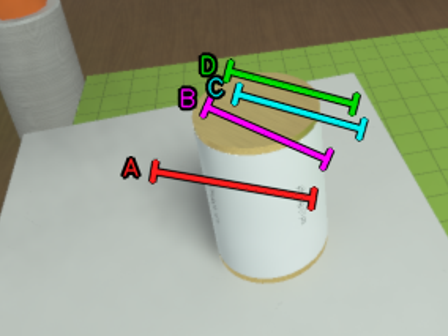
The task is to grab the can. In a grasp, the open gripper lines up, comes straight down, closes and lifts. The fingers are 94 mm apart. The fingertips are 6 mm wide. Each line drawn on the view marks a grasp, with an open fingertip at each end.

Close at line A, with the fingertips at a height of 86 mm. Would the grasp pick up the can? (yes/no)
no
